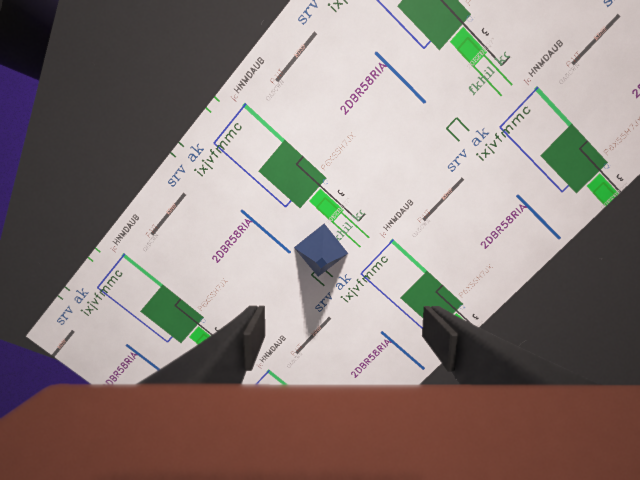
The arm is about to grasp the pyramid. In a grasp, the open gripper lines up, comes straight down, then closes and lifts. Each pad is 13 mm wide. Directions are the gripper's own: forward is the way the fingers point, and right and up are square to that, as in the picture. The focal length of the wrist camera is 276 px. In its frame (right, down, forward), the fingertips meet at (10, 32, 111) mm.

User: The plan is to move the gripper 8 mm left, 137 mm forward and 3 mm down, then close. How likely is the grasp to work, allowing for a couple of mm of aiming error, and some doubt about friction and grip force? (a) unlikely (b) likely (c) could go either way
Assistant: b
